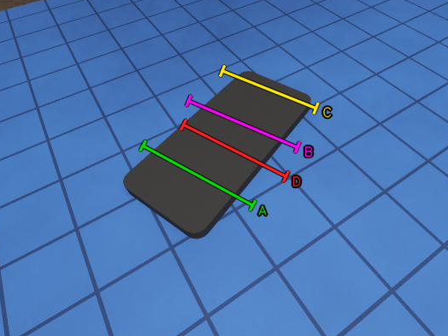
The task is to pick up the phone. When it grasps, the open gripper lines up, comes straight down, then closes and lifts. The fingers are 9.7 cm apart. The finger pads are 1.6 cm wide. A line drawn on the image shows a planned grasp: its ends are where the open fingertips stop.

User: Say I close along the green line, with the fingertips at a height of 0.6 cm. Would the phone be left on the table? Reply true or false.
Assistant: false
